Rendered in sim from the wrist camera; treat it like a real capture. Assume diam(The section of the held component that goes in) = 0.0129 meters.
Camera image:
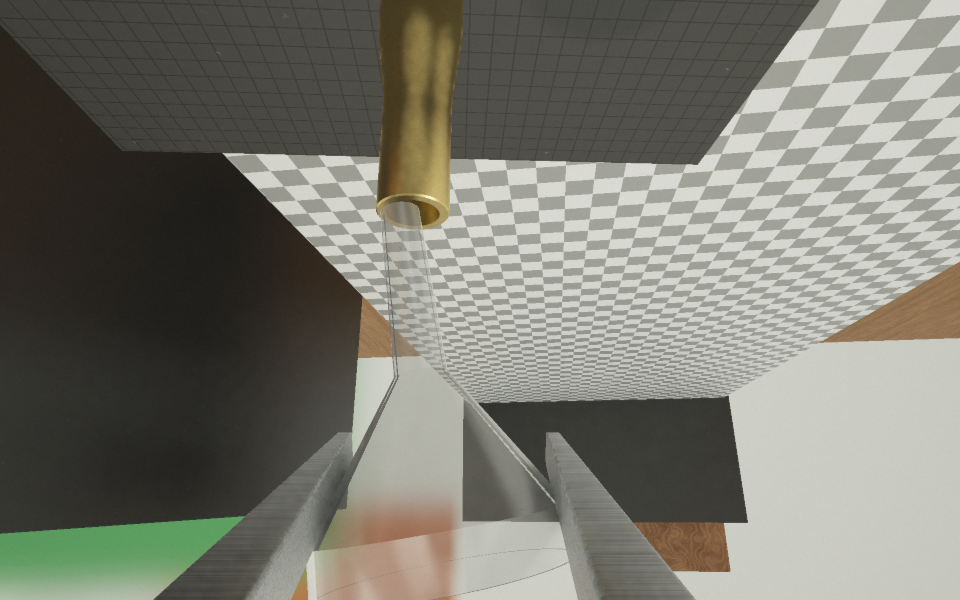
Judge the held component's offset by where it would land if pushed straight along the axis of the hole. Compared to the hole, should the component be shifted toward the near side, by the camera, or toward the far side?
Toward the far side, 4.0 mm.
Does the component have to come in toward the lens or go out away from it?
out
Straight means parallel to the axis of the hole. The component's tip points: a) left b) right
a
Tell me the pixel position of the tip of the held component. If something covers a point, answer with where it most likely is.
(399, 211)
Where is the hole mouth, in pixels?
(412, 213)
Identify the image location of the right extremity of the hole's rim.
(439, 215)
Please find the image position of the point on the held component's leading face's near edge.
(399, 201)
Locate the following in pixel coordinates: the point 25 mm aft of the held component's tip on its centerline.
(411, 299)
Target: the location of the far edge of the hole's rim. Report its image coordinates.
(412, 225)
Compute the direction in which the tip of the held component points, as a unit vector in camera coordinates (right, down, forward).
[-0.16, -0.93, 0.33]
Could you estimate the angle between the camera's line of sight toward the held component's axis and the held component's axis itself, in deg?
61
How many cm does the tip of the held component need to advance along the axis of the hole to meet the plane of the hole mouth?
0.19 cm
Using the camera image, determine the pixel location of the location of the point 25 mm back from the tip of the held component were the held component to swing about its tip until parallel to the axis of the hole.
(395, 300)
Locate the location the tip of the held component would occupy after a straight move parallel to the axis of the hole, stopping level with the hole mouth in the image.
(400, 205)
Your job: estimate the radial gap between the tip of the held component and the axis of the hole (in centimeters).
0.53
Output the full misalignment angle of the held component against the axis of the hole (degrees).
9
